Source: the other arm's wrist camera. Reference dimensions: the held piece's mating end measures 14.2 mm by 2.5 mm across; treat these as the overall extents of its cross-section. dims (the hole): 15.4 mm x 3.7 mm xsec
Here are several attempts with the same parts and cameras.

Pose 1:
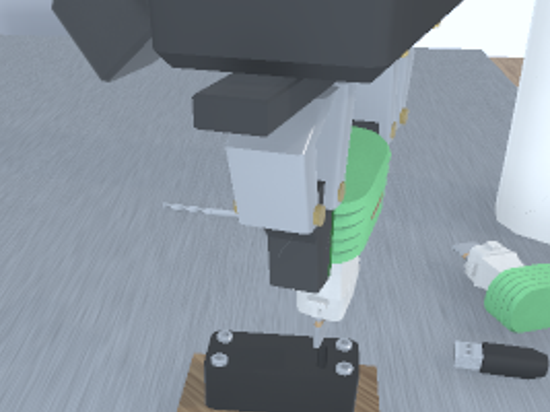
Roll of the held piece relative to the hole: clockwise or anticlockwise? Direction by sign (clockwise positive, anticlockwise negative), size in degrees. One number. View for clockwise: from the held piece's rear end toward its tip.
16
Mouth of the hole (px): [322, 356]

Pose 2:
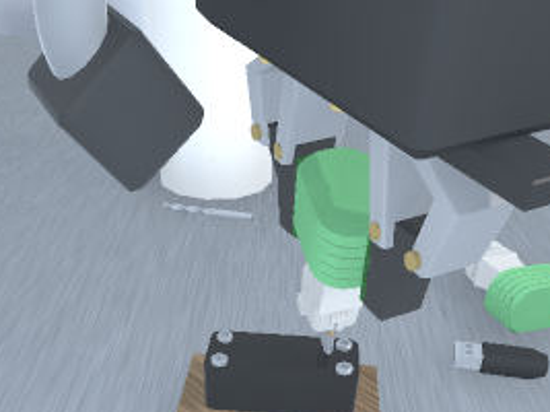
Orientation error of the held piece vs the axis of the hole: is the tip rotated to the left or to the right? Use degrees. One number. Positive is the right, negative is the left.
-2
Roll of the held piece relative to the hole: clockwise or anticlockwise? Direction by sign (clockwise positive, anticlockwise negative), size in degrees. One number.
-19
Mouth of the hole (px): [322, 356]

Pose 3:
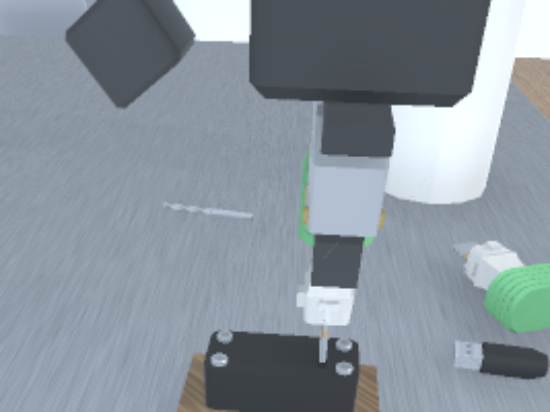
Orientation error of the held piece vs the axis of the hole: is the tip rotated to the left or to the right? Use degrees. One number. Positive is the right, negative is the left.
0
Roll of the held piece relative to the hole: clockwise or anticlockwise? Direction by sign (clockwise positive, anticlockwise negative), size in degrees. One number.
0
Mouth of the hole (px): [322, 356]

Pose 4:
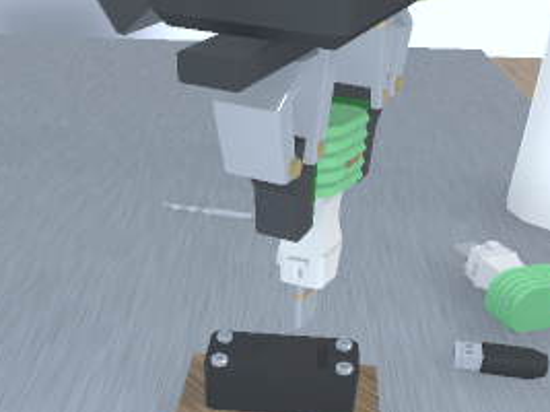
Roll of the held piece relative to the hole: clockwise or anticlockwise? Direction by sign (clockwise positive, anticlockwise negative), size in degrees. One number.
22
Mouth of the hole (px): [322, 356]

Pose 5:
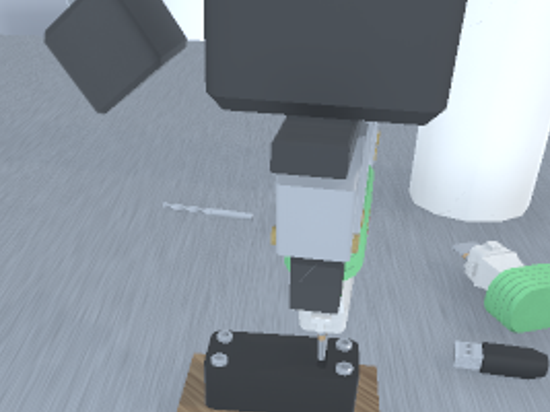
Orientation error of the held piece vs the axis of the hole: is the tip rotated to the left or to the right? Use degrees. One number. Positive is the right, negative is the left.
2
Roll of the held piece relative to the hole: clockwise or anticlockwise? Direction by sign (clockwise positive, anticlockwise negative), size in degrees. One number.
6
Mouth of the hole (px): [322, 356]

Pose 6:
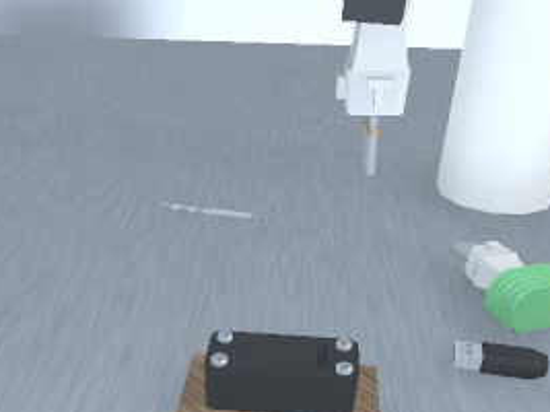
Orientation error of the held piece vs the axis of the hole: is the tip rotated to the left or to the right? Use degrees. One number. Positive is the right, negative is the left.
3
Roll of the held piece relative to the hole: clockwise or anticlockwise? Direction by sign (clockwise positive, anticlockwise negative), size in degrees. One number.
-2
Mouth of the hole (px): [322, 356]

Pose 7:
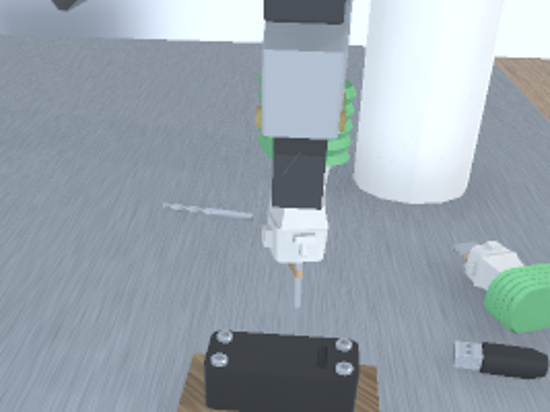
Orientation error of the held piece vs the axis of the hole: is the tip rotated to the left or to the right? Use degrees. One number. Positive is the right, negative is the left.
0
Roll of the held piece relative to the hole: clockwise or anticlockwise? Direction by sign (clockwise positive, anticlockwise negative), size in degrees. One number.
-16
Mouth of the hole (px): [322, 356]

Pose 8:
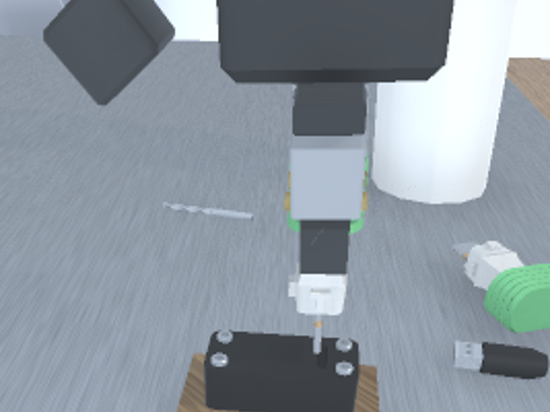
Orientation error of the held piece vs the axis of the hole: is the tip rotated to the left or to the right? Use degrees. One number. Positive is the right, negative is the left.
1
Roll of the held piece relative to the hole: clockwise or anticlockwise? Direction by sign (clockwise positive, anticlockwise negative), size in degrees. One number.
0
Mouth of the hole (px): [322, 356]
